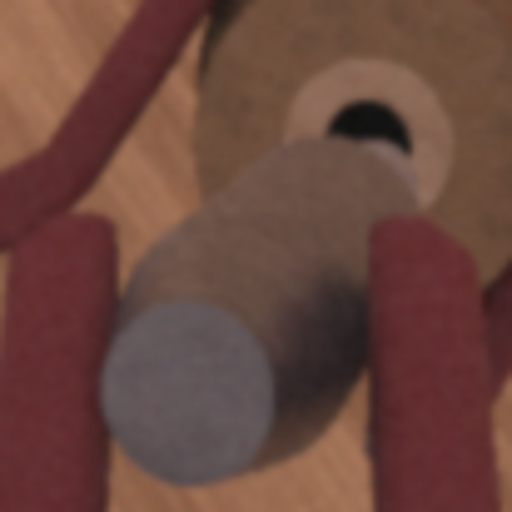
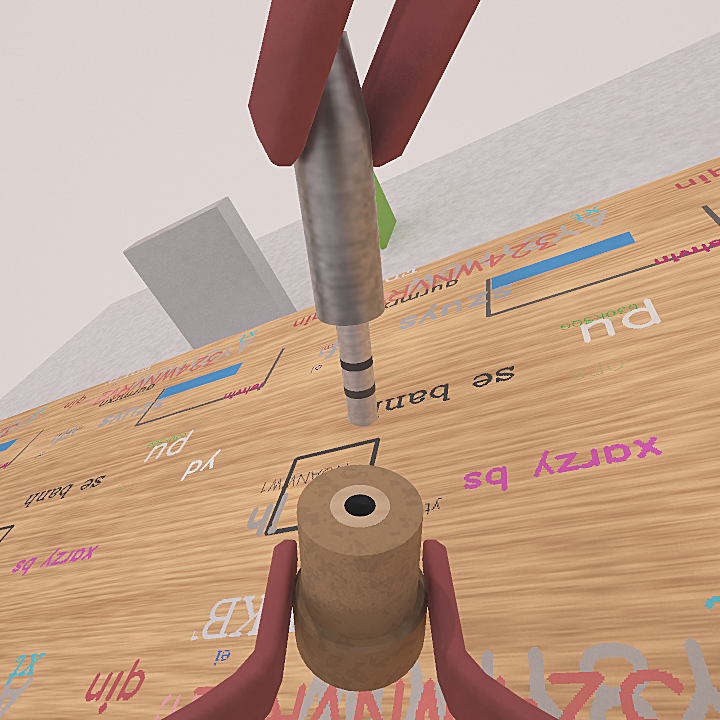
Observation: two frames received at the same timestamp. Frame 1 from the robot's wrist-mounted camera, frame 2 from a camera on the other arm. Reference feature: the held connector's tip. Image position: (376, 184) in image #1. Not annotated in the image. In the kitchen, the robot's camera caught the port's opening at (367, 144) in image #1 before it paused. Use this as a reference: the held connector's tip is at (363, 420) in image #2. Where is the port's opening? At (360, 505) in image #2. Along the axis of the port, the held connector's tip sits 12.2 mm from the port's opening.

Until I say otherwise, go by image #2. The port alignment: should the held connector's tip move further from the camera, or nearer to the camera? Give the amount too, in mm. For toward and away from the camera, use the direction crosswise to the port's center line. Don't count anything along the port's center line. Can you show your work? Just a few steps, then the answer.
Leading end at (363, 420), port at (360, 505)
Gap along the axis ≈ 12.2 mm
Pushed straight in, it lands at (363, 500)
Its miss has a component of 5.4 px further from the camera
Scale that way ≈ 5.61 px/mm
Offset = 5.4 / 5.61 = 1.0 mm
=> Nearer, 1.0 mm
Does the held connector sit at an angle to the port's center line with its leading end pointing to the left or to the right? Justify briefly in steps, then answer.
Leading end at (363, 420)
30 mm back along its center line: (331, 147)
If it were straight, that would be at (364, 144)
The difference has a component of 33.0 px to the left
At about 11.16 px/mm, that's 33.0 / 11.16 = 3.0 mm
Its back end leans asin(3.0 / 30) = 6° that way, so its leading end points to the right
=> Right
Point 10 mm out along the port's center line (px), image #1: (357, 187)
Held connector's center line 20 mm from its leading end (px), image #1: (298, 270)
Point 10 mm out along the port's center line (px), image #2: (360, 441)
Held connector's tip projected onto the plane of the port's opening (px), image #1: (387, 131)
